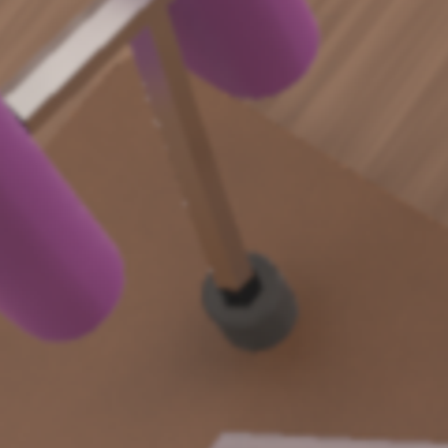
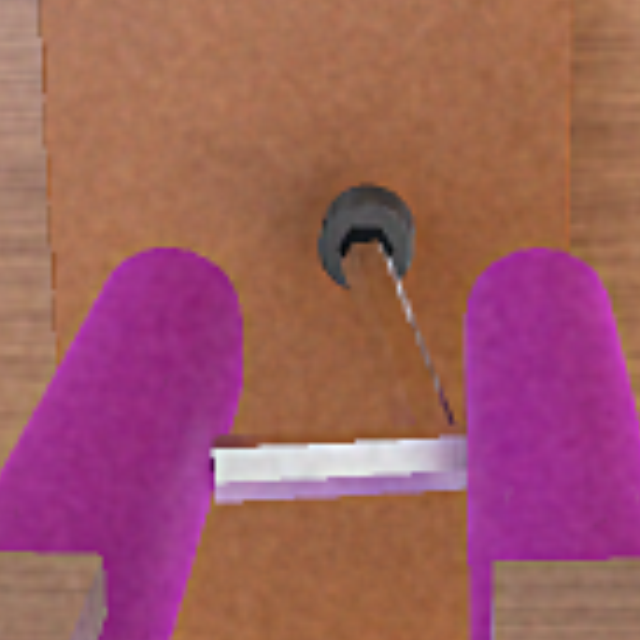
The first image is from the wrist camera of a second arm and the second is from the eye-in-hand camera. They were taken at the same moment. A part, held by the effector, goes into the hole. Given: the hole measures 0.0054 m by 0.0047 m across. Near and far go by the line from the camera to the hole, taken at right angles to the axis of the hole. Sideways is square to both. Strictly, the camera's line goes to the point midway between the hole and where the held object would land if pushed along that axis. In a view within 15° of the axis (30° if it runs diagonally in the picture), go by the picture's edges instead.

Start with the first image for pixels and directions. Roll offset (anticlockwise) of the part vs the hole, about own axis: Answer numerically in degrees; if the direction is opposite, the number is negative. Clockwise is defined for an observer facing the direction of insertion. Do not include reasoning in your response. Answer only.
0
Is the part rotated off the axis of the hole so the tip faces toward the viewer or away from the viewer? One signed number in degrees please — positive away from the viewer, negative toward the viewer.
-1
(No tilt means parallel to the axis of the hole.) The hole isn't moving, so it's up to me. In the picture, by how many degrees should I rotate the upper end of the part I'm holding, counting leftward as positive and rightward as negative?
9°
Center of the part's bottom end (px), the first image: (231, 272)
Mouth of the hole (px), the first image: (240, 288)
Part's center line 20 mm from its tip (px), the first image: (193, 164)
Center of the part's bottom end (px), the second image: (365, 262)
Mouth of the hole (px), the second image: (365, 249)
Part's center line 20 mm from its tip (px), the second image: (392, 335)
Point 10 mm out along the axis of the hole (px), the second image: (361, 280)
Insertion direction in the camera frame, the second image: [0.04, -0.16, 0.99]
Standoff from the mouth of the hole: 3.7 mm
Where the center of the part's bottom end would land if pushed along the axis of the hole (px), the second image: (367, 250)
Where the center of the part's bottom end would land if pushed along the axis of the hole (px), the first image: (242, 287)
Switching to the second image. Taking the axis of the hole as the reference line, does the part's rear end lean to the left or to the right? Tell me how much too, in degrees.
Right, 9°
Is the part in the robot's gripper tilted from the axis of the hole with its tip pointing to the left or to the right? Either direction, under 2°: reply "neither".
Left
